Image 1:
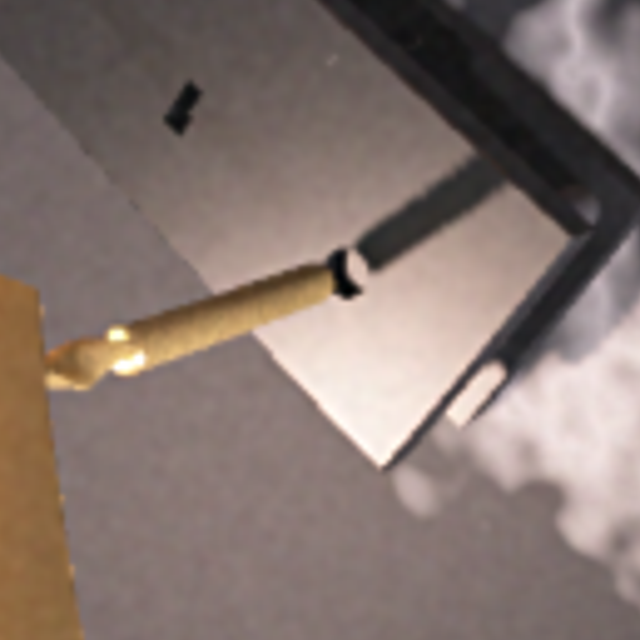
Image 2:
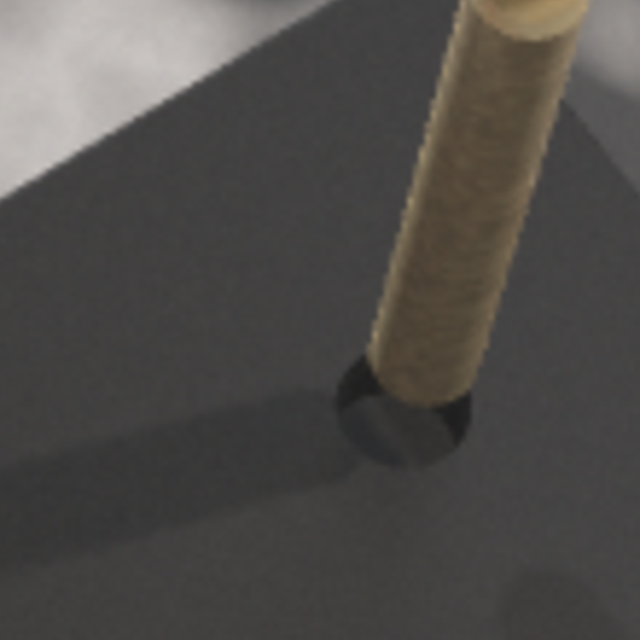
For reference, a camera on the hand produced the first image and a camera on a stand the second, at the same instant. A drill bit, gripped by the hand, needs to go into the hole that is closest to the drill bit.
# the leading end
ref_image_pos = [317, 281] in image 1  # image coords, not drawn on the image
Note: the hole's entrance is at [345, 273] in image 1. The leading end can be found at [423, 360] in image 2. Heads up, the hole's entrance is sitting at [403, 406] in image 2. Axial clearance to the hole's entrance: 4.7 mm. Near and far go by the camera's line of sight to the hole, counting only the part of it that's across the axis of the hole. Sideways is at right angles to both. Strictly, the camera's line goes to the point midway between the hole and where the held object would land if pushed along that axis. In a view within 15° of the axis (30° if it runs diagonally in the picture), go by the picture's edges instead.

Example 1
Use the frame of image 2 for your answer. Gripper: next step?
It's lined up and straight, so slide it straight in.
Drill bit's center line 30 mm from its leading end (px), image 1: [125, 349]
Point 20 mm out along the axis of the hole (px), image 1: [229, 316]
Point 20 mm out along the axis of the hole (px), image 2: [468, 176]
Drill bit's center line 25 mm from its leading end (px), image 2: [509, 56]
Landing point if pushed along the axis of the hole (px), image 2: [408, 411]
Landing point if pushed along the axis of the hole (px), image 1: [343, 271]
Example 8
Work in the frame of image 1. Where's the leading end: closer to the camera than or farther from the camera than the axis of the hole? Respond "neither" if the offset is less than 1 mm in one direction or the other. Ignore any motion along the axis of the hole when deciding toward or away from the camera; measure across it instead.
neither
